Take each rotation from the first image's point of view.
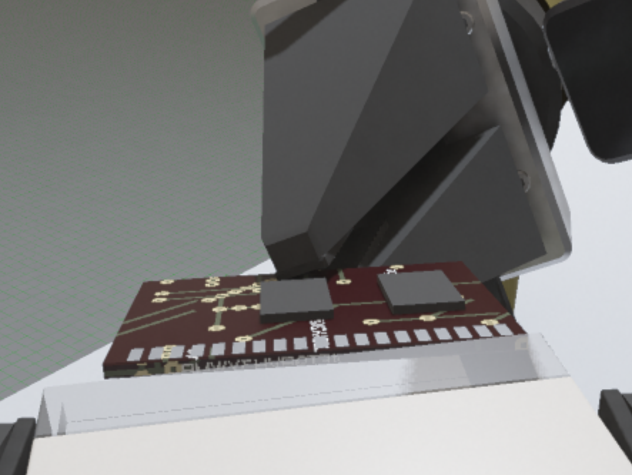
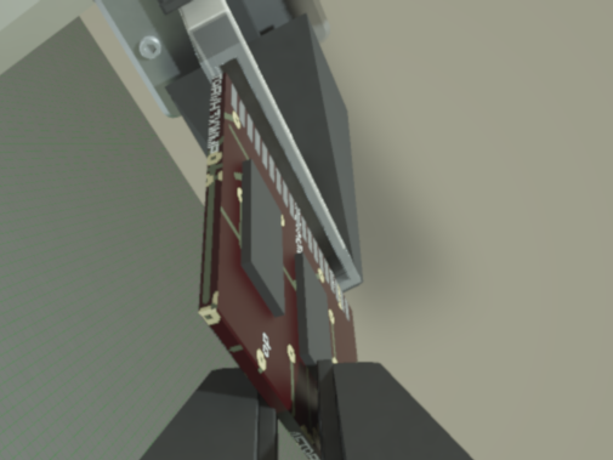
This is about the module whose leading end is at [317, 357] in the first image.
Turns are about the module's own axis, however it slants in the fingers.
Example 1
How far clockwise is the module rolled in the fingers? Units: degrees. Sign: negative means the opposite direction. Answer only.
20
